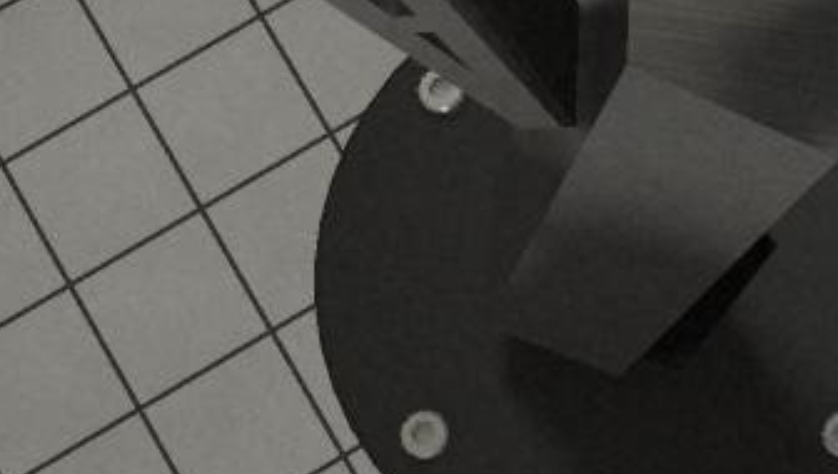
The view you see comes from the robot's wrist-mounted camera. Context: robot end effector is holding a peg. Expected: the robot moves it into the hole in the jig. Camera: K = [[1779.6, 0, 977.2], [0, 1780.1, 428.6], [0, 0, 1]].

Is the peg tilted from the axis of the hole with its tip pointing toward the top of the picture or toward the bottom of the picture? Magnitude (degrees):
1 degree down
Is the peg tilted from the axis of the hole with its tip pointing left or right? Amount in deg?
22 degrees left
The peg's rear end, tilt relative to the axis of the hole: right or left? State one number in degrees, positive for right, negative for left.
22
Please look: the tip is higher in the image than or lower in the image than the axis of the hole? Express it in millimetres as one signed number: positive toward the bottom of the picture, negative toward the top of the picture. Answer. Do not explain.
4.0
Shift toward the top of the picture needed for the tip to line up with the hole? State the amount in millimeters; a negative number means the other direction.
4.0
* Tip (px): (586, 264)
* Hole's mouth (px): (643, 245)
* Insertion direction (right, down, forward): [0.00, 0.16, 0.99]
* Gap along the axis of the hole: 5.6 mm
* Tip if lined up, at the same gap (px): (635, 233)
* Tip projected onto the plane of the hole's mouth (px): (595, 275)
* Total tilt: 22 degrees
